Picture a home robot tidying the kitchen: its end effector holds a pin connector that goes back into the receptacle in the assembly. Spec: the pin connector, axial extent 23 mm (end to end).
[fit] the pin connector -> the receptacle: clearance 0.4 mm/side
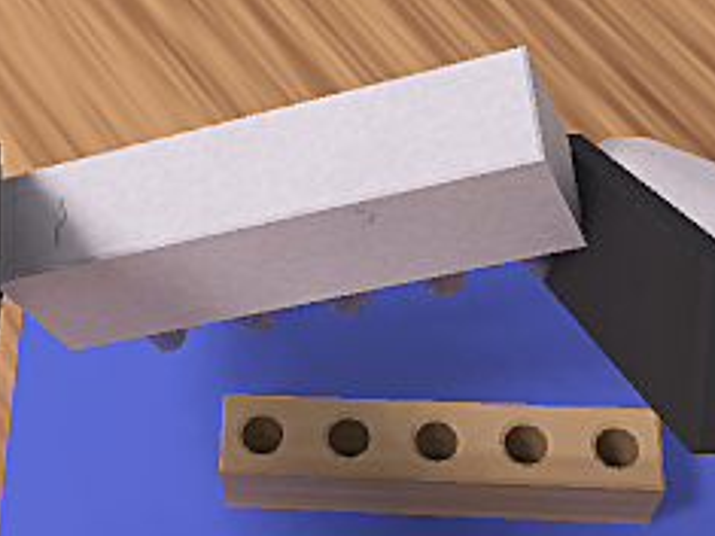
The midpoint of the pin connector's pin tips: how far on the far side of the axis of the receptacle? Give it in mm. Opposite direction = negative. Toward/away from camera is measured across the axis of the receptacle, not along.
2.9
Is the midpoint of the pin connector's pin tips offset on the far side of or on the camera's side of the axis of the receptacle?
far side
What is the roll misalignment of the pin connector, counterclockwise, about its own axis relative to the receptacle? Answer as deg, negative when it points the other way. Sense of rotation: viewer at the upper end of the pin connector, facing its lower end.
5
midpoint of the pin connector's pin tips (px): (348, 298)
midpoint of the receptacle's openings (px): (436, 439)
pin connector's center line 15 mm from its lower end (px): (285, 220)
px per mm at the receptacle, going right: 11.1
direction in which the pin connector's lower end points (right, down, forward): [0.45, 0.45, 0.77]
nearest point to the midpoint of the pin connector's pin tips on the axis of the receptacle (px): (450, 340)
